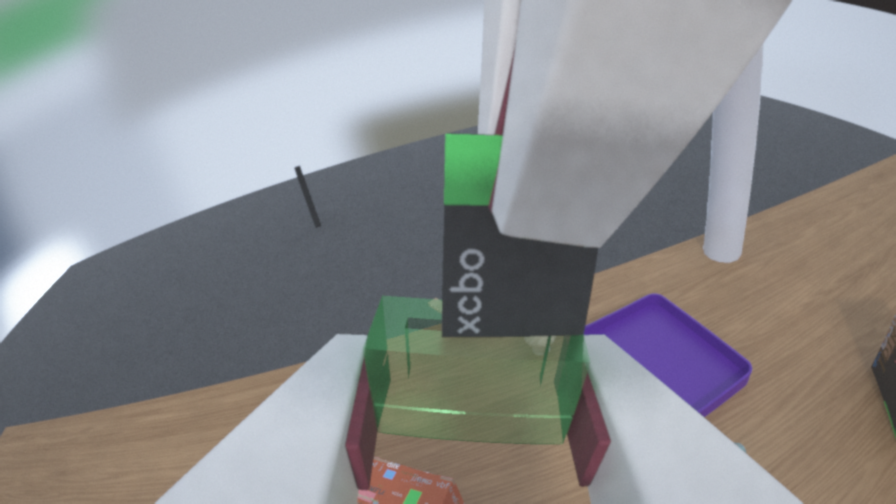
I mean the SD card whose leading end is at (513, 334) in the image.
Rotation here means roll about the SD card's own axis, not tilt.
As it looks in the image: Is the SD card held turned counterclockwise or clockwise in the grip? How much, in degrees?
3° clockwise

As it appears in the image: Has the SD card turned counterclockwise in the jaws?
No

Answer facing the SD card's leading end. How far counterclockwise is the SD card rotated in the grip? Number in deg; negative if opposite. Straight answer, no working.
3
